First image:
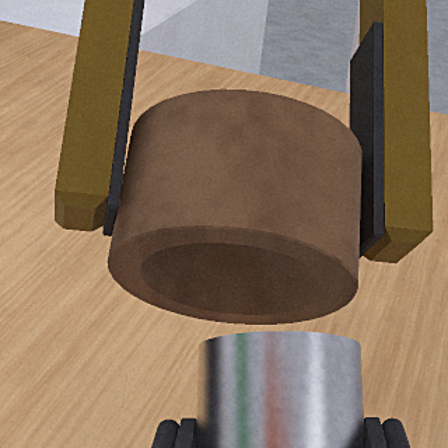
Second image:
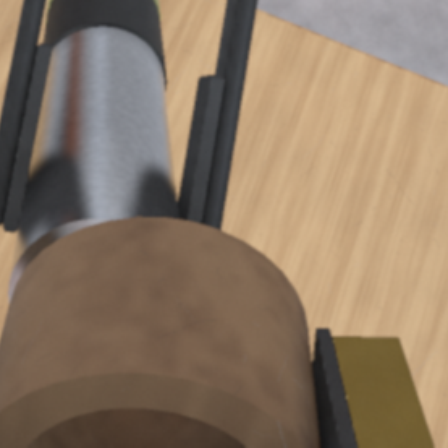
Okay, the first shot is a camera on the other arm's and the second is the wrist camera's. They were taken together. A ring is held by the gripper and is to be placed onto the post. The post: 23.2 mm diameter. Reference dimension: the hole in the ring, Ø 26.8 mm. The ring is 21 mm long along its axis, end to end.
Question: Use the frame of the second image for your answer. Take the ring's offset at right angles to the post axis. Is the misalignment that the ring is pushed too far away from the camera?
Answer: No
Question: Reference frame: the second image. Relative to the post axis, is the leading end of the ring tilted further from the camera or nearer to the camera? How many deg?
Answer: 6° nearer
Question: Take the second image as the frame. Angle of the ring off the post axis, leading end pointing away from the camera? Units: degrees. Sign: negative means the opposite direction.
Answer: -6
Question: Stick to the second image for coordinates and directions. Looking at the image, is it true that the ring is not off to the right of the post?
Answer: No
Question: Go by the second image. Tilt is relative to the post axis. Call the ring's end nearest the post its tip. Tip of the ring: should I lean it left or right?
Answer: Left.
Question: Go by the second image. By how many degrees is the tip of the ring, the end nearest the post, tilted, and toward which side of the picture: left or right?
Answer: 6° to the right
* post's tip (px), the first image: [279, 347]
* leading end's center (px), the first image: [232, 281]
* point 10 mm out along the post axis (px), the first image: [279, 277]
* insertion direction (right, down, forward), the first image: [0.00, 0.89, -0.46]
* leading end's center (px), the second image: [157, 331]
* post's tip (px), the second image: [98, 294]
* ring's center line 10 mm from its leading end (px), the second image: [151, 403]
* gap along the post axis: 0.009 m
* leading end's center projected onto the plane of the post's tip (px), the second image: [154, 284]
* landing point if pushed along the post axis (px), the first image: [231, 343]
